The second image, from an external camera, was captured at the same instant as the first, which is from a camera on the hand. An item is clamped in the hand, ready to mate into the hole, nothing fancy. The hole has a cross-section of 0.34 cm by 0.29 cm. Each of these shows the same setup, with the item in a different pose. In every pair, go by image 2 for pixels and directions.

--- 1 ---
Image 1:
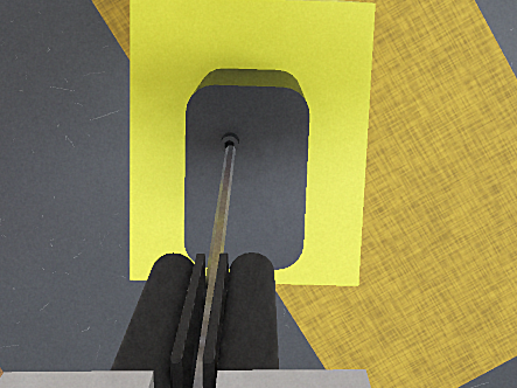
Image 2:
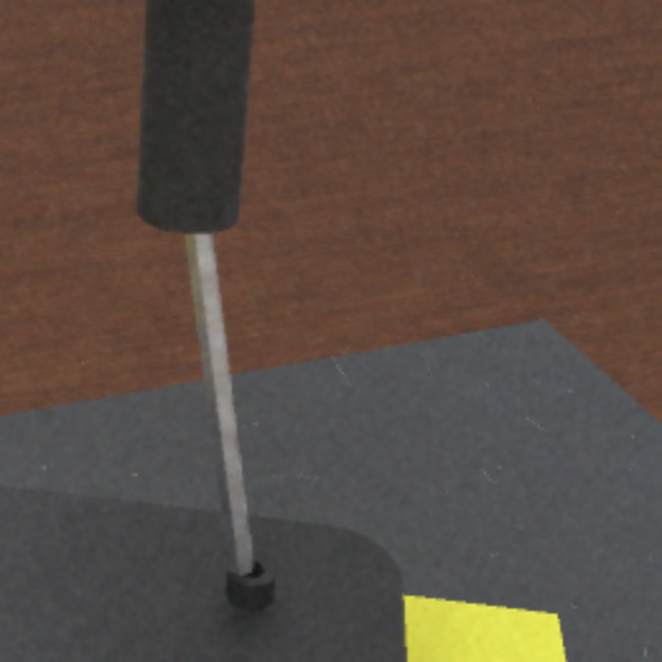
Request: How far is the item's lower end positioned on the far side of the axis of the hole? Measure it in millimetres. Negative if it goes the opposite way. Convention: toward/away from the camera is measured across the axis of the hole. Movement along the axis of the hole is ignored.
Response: -0.4
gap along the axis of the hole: 0.4 mm

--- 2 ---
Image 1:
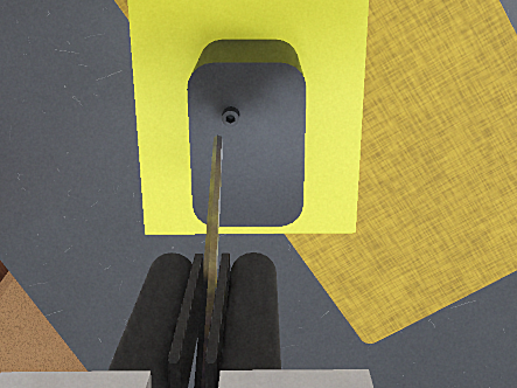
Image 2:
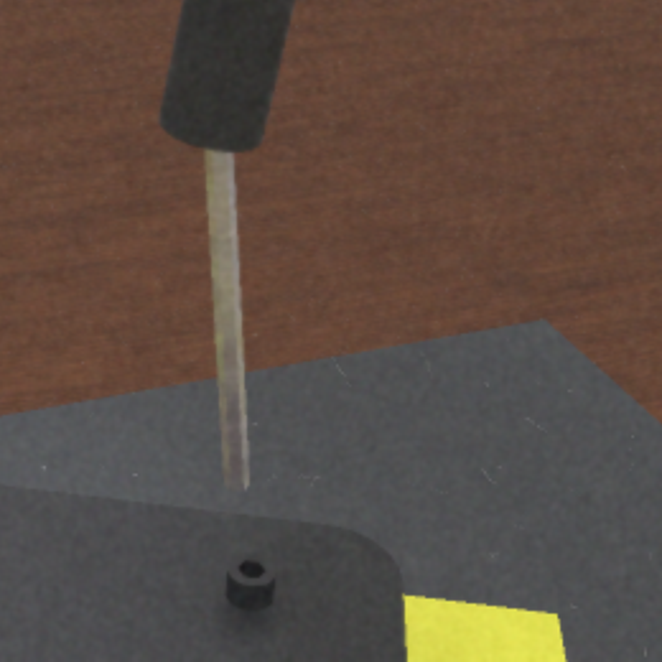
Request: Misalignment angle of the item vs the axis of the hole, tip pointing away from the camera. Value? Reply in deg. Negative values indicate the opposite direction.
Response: 3
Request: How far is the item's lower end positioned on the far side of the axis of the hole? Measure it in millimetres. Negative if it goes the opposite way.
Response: 3.2
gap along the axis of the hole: 9.4 mm

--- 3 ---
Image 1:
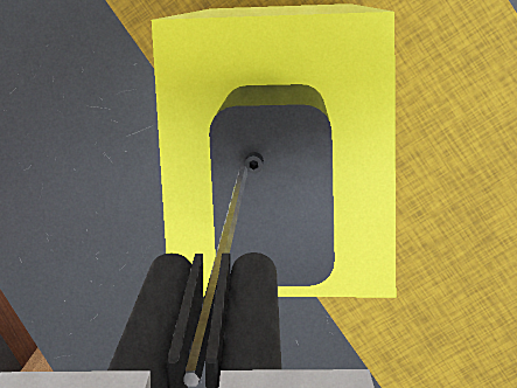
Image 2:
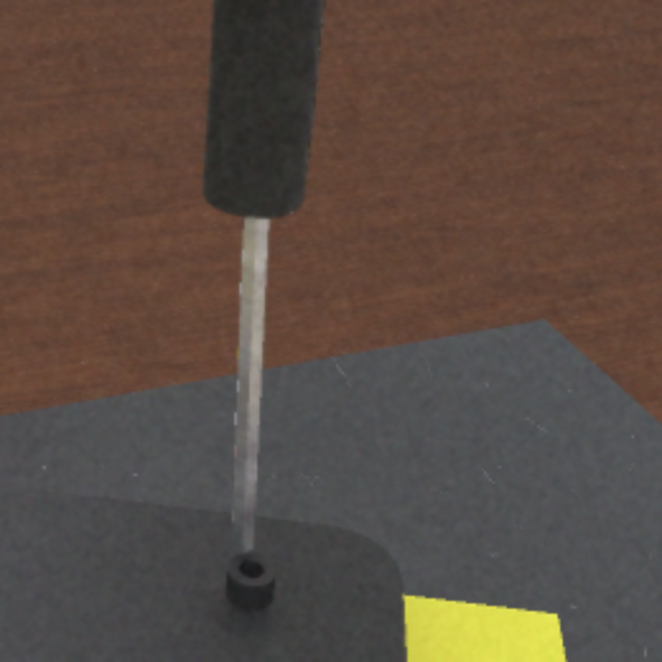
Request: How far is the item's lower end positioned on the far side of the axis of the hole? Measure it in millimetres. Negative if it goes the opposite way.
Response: 3.2
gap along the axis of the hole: 0.7 mm
